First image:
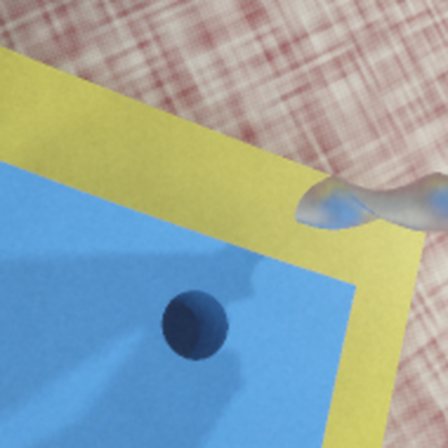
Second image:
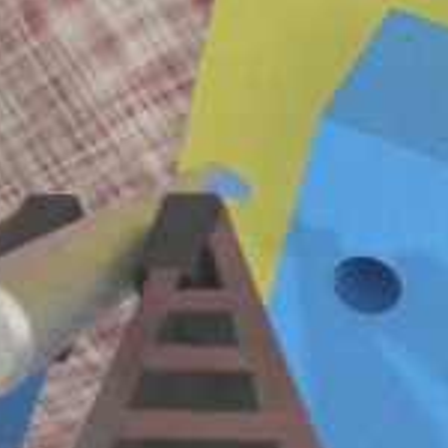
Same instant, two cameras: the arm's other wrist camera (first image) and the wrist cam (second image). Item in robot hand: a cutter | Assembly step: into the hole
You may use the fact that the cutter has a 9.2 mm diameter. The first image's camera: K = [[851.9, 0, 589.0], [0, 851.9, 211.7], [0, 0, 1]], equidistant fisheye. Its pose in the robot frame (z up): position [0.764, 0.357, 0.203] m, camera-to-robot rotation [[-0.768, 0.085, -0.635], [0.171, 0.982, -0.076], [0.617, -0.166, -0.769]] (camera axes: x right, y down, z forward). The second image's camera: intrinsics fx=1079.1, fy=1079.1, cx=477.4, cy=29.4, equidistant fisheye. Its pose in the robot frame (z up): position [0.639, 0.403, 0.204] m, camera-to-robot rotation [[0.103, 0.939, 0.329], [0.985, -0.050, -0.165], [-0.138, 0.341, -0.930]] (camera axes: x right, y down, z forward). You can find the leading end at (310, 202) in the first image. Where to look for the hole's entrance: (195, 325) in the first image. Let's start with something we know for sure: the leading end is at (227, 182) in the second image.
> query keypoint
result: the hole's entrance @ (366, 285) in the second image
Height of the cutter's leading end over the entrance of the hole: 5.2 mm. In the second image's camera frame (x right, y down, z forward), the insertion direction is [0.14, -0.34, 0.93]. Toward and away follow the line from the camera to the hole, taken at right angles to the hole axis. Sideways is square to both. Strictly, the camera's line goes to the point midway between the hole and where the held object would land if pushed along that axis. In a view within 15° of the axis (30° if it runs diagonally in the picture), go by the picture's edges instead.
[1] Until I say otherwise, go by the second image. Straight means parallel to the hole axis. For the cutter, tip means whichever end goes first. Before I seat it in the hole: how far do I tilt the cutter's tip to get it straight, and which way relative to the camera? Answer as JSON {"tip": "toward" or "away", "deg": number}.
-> {"tip": "toward", "deg": 23.0}

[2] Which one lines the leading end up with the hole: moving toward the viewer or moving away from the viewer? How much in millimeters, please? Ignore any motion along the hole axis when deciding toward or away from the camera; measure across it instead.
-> Away, 8.0 mm

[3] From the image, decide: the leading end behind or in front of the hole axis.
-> In front
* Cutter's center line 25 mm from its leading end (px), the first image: (416, 202)
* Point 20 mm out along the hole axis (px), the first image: (222, 318)
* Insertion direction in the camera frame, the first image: [-0.62, 0.17, 0.77]
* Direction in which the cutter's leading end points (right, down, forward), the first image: [-0.86, -0.01, 0.51]
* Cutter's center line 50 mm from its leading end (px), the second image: (138, 238)
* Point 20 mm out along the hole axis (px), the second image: (336, 358)
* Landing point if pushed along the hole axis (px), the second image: (238, 167)
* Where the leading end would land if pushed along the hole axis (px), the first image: (300, 207)

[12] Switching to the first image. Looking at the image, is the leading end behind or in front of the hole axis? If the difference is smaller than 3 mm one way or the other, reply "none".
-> Behind

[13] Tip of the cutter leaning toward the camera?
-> Yes
